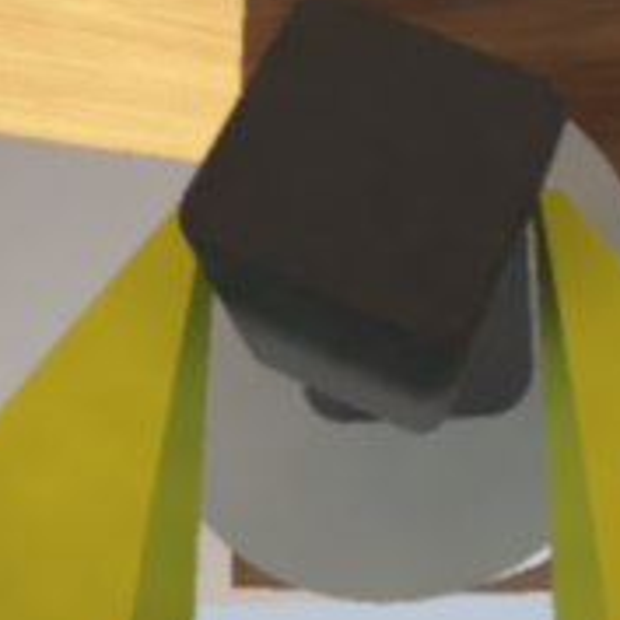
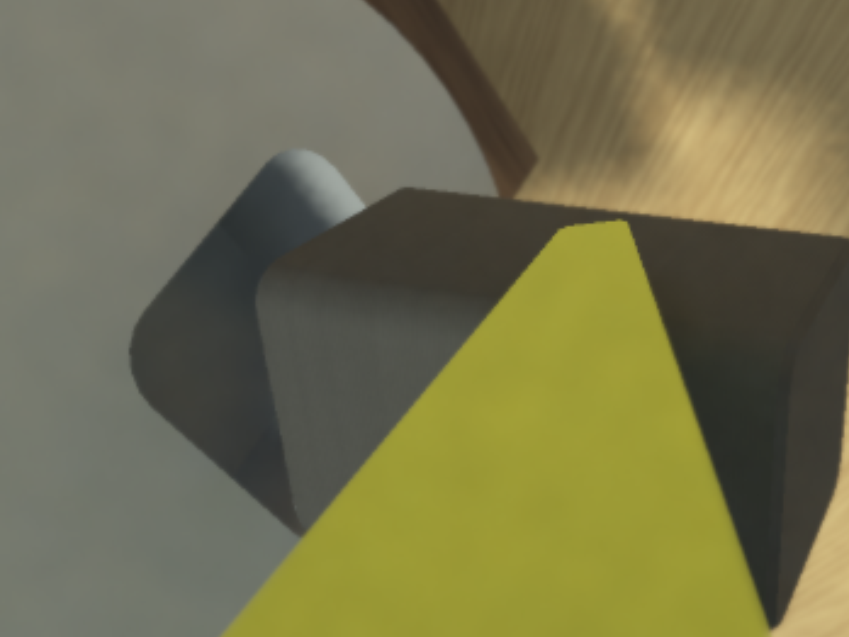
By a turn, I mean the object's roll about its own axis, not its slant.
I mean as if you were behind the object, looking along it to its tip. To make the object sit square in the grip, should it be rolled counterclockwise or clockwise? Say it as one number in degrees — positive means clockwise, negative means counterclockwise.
-25
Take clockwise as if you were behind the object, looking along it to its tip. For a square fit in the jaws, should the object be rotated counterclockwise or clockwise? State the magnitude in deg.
Counterclockwise, 25 degrees
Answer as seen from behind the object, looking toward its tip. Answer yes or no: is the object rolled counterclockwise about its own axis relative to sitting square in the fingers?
No
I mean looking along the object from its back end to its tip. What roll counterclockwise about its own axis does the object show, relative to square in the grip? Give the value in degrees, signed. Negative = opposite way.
-25
